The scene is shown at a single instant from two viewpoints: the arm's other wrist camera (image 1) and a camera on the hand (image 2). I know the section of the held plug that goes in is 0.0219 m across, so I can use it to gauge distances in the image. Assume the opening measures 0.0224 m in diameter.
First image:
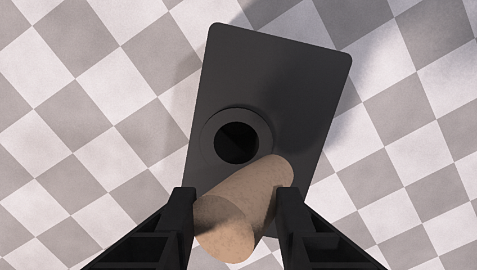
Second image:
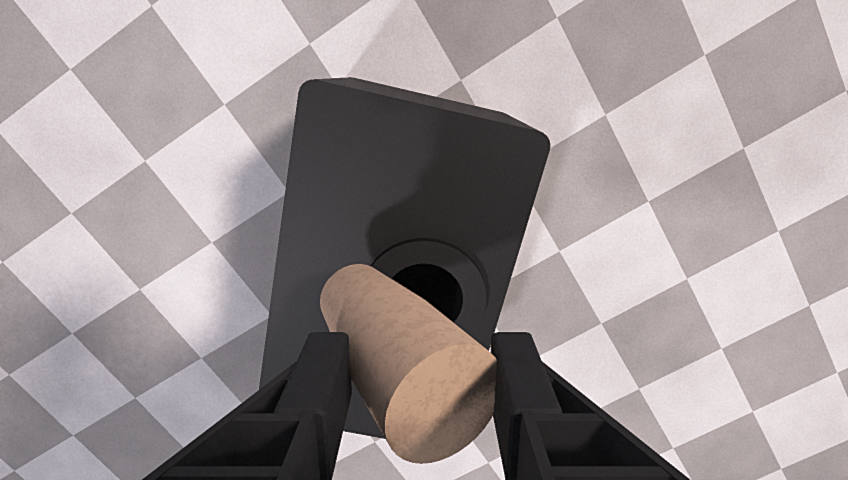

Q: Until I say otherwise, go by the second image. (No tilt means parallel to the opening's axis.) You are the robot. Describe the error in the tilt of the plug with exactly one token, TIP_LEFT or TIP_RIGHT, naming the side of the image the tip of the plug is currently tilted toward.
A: TIP_LEFT
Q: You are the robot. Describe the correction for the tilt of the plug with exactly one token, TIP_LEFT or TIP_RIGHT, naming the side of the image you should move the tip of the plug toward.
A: TIP_RIGHT
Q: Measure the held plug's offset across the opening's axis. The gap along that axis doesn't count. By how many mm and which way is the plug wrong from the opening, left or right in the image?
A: 18.4 mm left
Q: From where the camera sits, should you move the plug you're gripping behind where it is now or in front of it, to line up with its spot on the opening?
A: Behind
